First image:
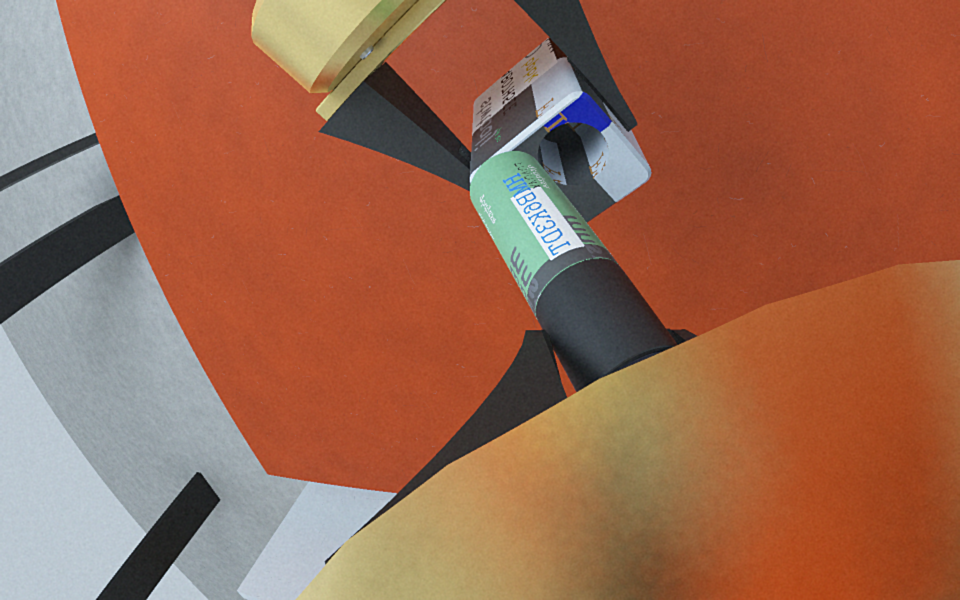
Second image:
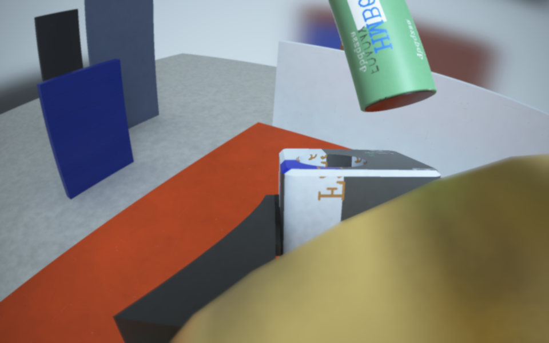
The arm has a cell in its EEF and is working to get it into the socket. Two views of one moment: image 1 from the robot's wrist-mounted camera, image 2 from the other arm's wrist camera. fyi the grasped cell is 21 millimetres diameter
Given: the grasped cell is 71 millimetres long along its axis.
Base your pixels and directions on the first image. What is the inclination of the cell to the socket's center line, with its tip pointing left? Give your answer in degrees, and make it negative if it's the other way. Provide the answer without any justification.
18

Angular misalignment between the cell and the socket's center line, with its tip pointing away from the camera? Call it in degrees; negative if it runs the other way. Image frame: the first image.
-5
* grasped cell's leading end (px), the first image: [506, 184]
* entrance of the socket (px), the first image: [573, 154]
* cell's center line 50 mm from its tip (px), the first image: [590, 311]
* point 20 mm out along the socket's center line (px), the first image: [583, 189]
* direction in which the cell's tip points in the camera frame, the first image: [-0.31, -0.67, 0.67]
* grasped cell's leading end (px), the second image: [399, 102]
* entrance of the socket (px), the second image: [331, 159]
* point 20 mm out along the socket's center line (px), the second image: [333, 93]
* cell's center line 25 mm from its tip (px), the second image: [372, 17]
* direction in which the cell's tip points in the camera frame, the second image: [0.21, 0.98, -0.03]
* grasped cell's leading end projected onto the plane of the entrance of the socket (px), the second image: [395, 170]
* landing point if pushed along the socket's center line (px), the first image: [504, 153]
